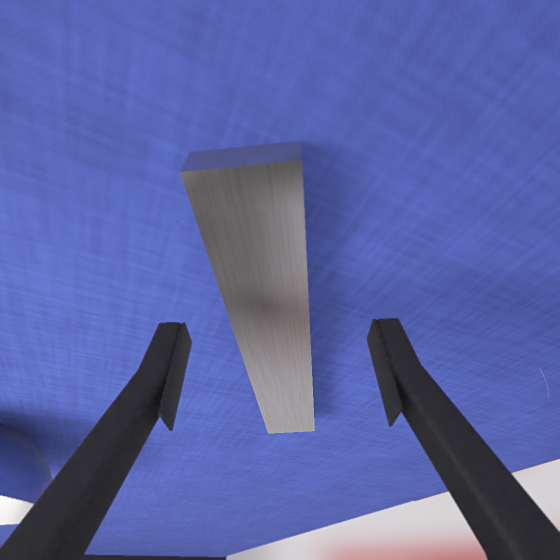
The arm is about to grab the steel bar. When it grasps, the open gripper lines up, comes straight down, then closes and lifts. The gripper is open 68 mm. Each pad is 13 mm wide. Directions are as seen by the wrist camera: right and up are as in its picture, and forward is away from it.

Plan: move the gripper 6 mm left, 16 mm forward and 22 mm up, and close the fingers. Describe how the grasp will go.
It swings in the fingers, since they grip too far from its center of mass.

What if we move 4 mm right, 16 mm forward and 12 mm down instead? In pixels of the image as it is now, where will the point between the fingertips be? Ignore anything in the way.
[288, 352]

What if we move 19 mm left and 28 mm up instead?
[227, 256]

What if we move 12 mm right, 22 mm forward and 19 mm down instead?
[306, 364]

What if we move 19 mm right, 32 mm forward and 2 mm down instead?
[319, 322]
